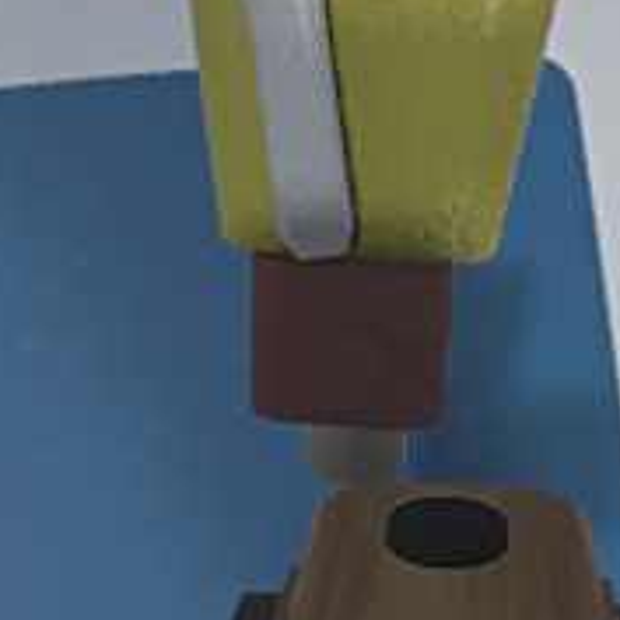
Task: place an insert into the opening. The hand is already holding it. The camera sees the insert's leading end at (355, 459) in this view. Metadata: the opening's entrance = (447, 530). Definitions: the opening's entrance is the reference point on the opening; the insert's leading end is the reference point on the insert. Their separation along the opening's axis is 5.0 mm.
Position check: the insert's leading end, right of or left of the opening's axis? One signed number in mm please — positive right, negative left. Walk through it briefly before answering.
Tip at (355, 459), opening at (447, 530)
Gap along the axis ≈ 5.0 mm
Pushed straight in, it lands at (355, 506)
Its miss has a component of 92.5 px left
Scale that way ≈ 10.35 px/mm
Offset = 92.5 / 10.35 = 8.9 mm
Answer: -8.9
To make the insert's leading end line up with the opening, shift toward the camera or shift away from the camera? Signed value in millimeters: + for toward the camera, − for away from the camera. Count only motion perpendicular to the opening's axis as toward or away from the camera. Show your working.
Tip at (355, 459), opening at (447, 530)
Gap along the axis ≈ 5.0 mm
Pushed straight in, it lands at (355, 506)
Its miss has a component of 23.2 px away from the camera
Scale that way ≈ 4.57 px/mm
Offset = 23.2 / 4.57 = 5.1 mm
Answer: 5.1
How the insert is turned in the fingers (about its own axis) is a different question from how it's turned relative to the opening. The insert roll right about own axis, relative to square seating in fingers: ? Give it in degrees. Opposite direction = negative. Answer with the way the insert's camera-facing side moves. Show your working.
Across its tip, its midline runs from (307, 455) to (402, 462)
Square in the fingers, that would run from (307, 456) to (402, 461)
So it's rolled about 2° left
Answer: -2
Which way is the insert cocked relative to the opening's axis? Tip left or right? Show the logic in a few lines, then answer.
Tip at (355, 459)
30 mm back along its center line: (370, 148)
If it were straight, that would be at (358, 148)
The difference has a component of 12.3 px right
At about 11.25 px/mm, that's 12.3 / 11.25 = 1.1 mm
Its tail end leans asin(1.1 / 30) = 2° that way, so its tip points left
Answer: left
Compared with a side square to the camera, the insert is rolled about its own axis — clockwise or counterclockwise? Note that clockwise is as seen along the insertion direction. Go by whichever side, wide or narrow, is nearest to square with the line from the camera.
clockwise
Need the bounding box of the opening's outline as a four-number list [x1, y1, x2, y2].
[385, 496, 508, 569]
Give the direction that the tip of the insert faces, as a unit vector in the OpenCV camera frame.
[-0.08, 0.92, 0.39]
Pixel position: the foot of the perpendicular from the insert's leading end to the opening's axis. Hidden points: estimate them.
(448, 482)
